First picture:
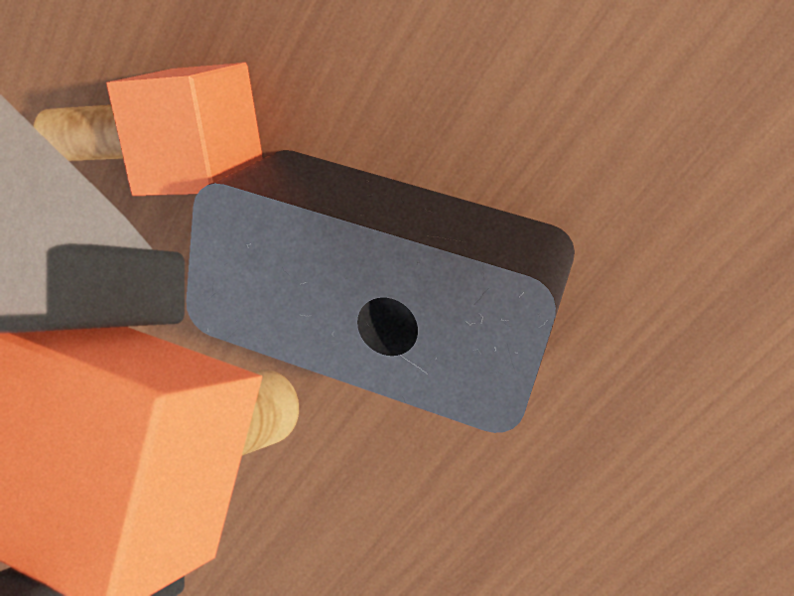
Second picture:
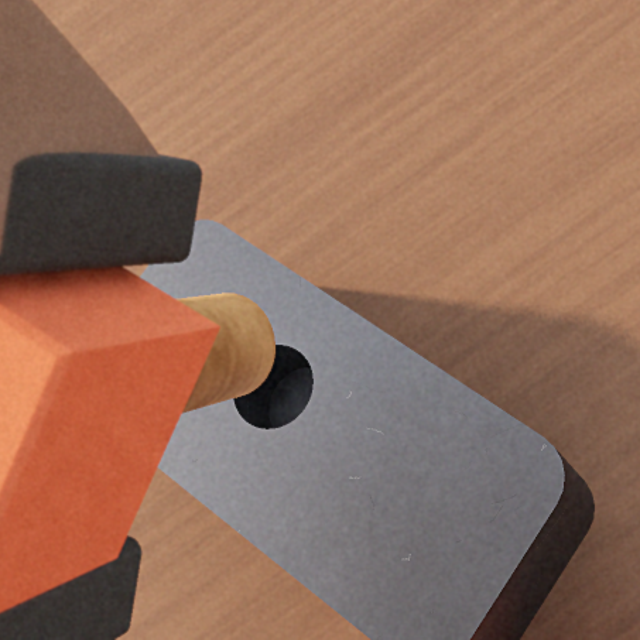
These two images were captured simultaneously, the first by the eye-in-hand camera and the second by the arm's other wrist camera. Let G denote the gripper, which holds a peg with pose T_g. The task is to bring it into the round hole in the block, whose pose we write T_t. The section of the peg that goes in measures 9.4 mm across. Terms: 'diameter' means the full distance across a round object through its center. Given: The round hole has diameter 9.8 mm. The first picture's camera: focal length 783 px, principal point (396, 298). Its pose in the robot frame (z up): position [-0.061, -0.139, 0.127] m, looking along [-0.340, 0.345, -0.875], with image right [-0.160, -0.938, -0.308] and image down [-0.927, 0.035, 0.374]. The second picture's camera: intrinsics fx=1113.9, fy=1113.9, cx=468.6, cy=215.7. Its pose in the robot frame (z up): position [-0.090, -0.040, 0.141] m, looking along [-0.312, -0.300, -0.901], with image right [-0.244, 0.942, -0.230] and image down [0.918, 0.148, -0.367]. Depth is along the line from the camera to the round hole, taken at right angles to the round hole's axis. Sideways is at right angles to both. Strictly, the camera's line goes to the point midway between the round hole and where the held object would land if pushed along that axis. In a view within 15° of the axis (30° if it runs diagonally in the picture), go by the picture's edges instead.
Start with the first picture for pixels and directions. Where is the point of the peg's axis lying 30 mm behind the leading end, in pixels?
(103, 450)
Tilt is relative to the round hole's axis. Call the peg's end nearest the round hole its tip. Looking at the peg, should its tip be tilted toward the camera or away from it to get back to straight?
toward
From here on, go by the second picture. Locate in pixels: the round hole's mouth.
(272, 386)
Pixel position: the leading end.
(229, 345)
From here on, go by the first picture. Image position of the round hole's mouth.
(387, 327)
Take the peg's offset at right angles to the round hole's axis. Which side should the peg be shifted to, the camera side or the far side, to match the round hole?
The camera side, 4.7 mm.
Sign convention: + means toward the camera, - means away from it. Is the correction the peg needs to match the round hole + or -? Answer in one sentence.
The correction is +.
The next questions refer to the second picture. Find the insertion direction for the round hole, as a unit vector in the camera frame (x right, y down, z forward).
[0.23, 0.37, 0.90]
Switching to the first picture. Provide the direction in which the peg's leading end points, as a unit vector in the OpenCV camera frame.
[0.32, 0.00, 0.95]
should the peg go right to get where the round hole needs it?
yes
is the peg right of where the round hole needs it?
no
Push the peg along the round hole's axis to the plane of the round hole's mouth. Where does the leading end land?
(342, 322)
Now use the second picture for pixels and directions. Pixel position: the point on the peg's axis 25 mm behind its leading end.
(37, 384)
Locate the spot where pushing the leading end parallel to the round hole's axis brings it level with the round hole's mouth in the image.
(329, 407)
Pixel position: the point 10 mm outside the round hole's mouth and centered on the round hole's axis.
(236, 364)
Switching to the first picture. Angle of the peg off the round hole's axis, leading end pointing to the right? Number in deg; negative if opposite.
15
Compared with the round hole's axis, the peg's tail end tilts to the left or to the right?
Left
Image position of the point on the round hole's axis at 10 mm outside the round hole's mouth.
(364, 355)
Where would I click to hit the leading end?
(265, 406)
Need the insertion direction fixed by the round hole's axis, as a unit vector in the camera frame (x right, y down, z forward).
[0.31, -0.37, 0.87]
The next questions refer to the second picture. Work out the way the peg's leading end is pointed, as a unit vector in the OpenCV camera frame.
[0.32, 0.00, 0.95]
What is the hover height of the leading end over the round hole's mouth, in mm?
26.3 mm
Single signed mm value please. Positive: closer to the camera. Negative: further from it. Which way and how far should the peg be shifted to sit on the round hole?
-7.3
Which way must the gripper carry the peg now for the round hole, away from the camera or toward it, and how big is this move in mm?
Away from the camera, 7.3 mm.
